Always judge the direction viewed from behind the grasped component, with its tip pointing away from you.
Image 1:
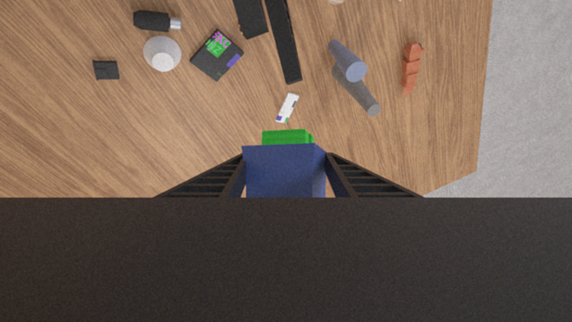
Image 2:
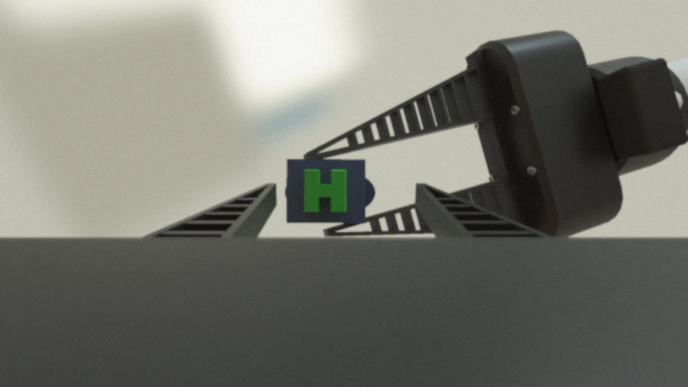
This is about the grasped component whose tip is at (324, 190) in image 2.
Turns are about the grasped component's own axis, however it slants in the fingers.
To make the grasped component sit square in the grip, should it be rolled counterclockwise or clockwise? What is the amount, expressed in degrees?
clockwise, 15°
